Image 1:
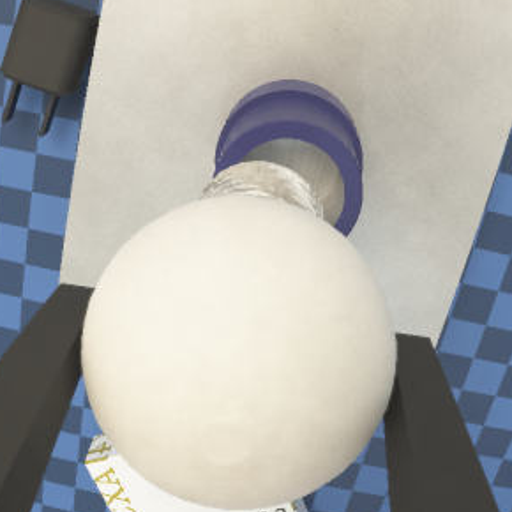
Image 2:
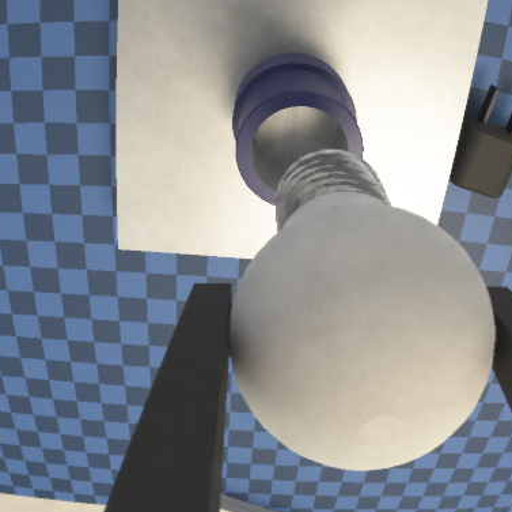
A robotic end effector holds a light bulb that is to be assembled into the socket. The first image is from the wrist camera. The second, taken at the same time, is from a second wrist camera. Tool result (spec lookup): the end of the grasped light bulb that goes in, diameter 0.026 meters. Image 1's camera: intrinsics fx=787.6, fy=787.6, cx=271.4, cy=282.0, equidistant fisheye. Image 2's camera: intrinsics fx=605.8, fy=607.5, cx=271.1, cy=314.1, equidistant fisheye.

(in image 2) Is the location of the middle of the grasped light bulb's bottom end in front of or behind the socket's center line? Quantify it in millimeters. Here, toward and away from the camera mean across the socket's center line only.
3.0 mm behind
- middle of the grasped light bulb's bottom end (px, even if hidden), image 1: [258, 220]
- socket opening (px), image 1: [287, 194]
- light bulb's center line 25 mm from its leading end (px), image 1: [251, 270]
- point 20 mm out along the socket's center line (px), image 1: [285, 223]
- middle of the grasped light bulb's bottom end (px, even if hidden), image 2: [329, 197]
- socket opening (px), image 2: [300, 152]
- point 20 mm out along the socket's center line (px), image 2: [304, 181]
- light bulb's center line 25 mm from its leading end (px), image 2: [341, 249]
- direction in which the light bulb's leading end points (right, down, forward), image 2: [-0.02, -0.58, 0.82]
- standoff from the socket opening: 25.4 mm
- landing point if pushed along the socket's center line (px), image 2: [319, 159]
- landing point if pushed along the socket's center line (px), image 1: [264, 183]
